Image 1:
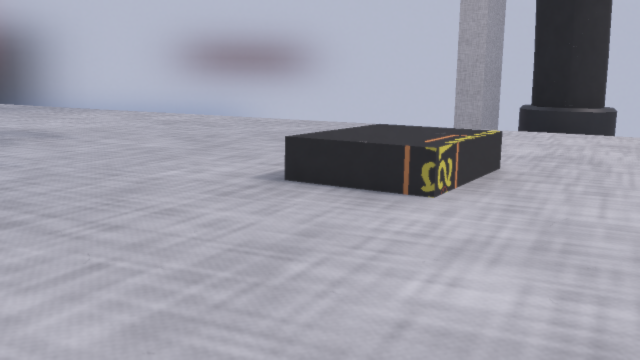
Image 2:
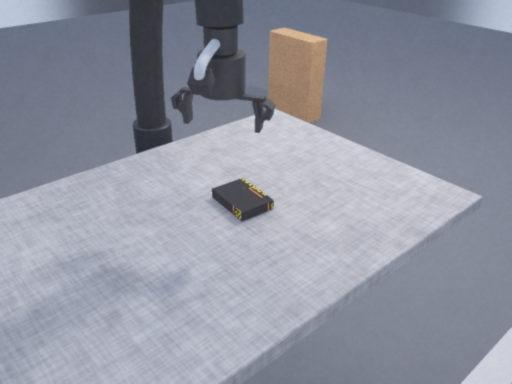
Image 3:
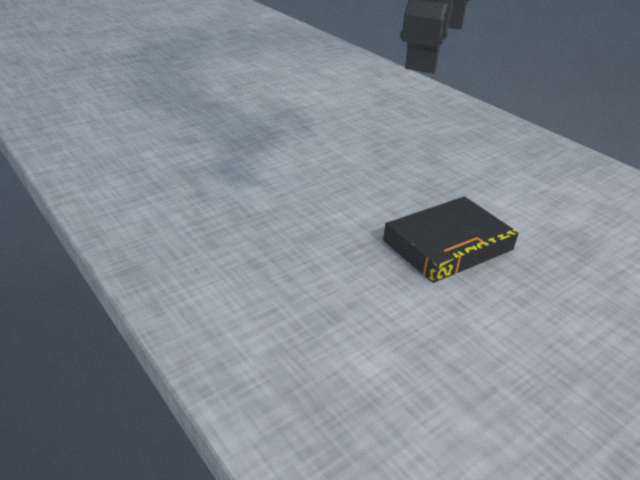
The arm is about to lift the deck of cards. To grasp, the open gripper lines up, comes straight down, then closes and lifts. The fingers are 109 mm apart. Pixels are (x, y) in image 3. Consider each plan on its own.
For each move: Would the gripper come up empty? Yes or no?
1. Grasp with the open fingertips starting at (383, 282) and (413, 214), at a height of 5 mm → Yes
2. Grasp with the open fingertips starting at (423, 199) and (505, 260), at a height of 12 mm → No
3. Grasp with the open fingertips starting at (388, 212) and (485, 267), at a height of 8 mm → No
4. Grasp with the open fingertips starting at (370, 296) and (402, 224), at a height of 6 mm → Yes
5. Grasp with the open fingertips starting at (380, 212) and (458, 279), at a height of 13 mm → No
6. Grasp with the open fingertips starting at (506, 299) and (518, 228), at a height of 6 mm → Yes
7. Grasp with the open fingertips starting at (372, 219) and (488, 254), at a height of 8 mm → Yes
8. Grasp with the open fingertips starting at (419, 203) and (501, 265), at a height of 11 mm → No
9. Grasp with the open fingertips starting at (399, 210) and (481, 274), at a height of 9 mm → No
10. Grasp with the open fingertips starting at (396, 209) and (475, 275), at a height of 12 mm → No
